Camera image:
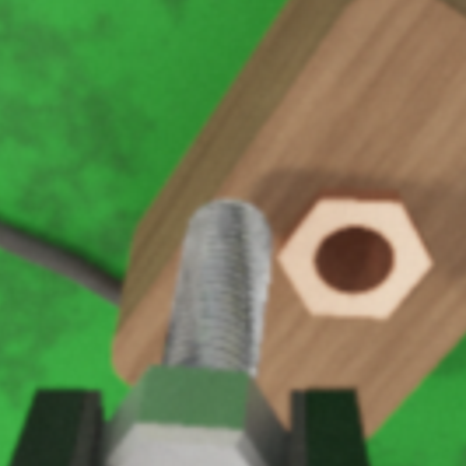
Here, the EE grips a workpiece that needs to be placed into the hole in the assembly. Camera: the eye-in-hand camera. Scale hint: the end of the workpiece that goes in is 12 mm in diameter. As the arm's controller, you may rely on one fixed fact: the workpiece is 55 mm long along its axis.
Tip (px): (230, 234)
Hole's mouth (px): (354, 260)
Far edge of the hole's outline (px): (353, 295)
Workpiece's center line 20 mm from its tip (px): (217, 314)
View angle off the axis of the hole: 32 deg
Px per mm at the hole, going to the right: 6.7
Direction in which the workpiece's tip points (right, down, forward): [0.06, -0.60, 0.80]
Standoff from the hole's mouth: 6.4 mm
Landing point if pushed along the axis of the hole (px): (231, 211)

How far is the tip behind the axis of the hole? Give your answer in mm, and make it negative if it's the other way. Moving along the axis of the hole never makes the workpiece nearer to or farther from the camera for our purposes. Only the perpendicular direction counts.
-8.7

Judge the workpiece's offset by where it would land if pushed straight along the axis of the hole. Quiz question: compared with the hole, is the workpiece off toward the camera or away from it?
Toward it

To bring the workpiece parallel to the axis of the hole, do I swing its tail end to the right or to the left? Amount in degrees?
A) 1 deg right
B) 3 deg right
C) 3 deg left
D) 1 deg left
B

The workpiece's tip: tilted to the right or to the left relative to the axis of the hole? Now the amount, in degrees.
3 deg right

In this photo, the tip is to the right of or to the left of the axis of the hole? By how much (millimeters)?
17.9 mm left

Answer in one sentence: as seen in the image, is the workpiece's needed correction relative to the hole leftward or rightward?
Its needed correction is rightward.
